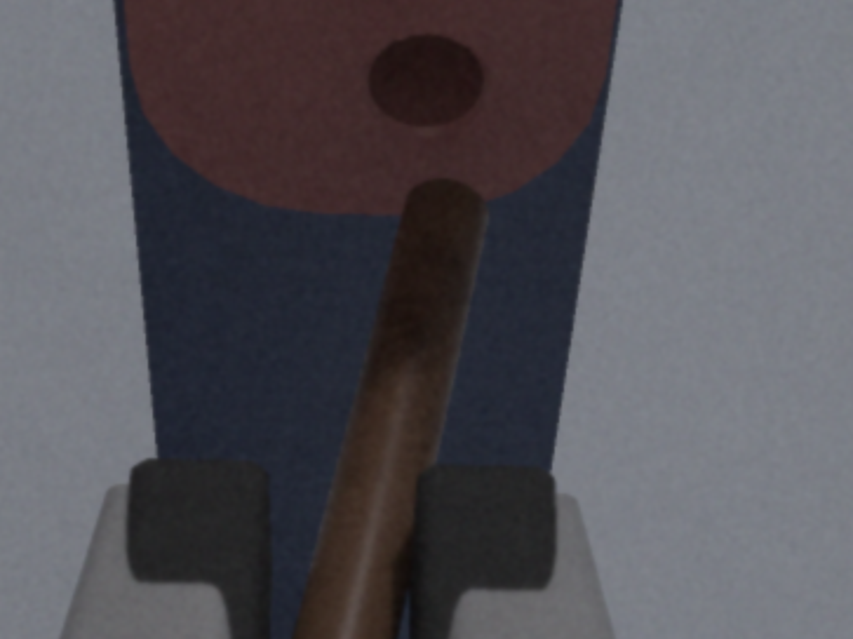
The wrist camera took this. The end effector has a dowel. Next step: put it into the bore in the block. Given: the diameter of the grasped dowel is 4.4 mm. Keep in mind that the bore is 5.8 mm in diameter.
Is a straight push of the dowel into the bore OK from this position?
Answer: Not yet. Tilt the dowel's tail end 10° right, pivoting on its tip. Shift the dowel 0.9 mm left and 5.4 mm towards the camera. Then guide it straight in.
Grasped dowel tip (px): (446, 211)
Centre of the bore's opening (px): (426, 86)
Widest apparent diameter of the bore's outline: 116 px
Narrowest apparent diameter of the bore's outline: 91 px
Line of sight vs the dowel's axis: 42°
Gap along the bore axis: 3.3 mm
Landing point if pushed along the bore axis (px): (445, 168)
